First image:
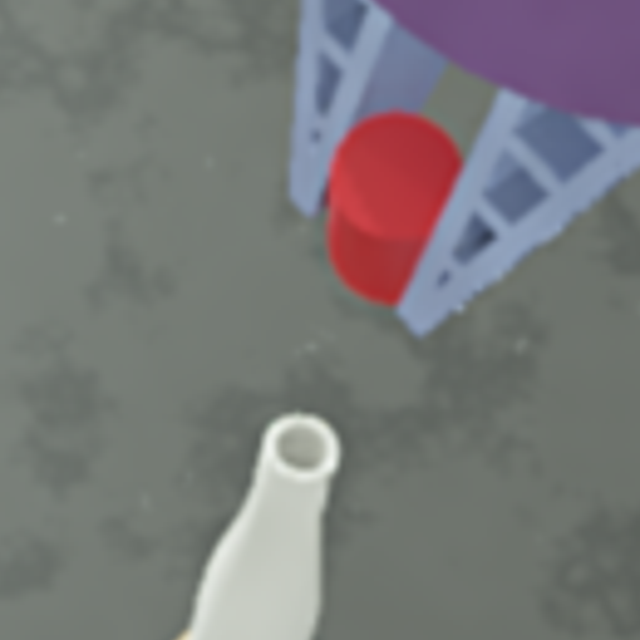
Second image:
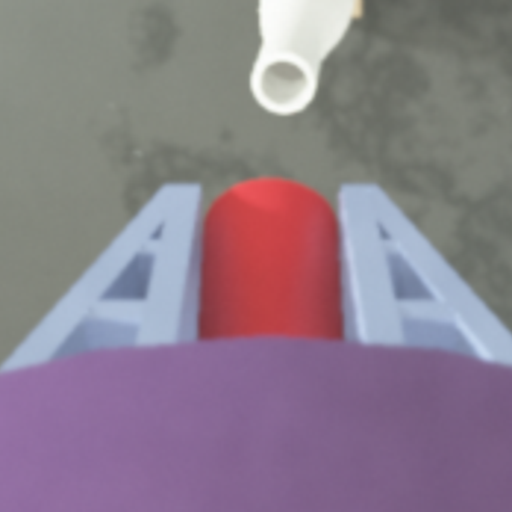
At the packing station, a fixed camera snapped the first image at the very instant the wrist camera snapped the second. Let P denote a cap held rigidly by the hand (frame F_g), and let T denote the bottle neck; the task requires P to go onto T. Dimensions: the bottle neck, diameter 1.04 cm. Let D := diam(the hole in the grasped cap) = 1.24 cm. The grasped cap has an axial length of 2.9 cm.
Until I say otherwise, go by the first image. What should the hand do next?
Tilt the cap's rear end 4° right and 17° to the far side, pivoting on its leading end. Move the cap 4.5 mm left and 0.9 mm to the far side. Then push it straight on.
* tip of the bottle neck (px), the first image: x=301, y=447
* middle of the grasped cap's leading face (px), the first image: x=391, y=243
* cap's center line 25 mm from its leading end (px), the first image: x=396, y=184
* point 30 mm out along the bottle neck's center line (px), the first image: x=330, y=340
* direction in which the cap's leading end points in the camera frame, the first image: [0.06, 0.43, 0.90]
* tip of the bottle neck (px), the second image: x=283, y=83
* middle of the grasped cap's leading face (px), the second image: x=270, y=229
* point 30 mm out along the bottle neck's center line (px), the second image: x=263, y=152
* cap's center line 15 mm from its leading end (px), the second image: x=270, y=315
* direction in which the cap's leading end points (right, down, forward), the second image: [0.00, -0.69, 0.73]
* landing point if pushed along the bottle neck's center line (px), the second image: x=309, y=74
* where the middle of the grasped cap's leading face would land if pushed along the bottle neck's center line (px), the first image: x=329, y=461
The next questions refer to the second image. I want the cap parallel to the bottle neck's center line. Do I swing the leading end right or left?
right
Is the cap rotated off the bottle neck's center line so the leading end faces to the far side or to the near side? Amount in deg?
near side, 14°
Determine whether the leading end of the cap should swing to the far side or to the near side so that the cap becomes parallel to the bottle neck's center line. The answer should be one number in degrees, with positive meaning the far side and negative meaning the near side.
14
